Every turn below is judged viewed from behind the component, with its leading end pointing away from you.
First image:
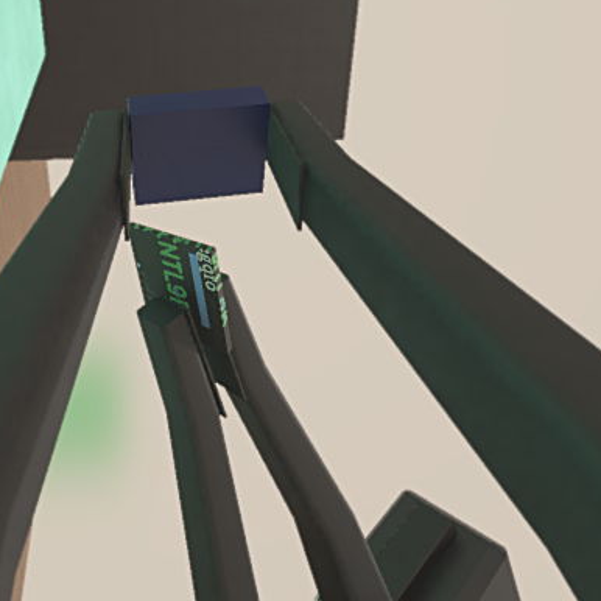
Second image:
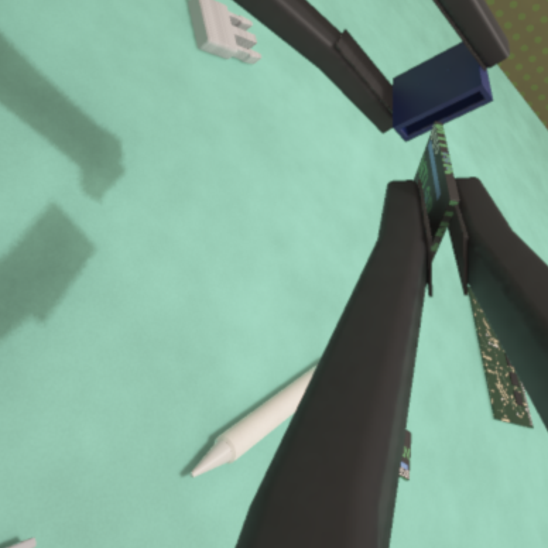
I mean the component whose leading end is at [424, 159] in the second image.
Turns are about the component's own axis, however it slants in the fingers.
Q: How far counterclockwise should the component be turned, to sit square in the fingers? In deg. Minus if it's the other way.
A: 18
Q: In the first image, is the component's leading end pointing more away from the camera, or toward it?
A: toward
